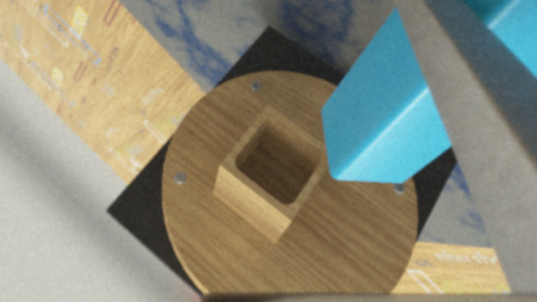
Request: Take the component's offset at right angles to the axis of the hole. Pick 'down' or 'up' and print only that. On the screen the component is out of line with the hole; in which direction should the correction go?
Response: up
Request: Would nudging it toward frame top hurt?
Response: No
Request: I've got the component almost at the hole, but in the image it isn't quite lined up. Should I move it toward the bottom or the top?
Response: top
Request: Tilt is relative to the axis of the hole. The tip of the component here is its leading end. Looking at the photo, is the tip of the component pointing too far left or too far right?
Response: It's pointing too far left.
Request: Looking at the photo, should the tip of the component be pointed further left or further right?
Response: It should be pointed further right.
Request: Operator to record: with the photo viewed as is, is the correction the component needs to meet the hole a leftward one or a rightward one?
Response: Leftward
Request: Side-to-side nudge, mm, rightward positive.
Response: -16.1 mm
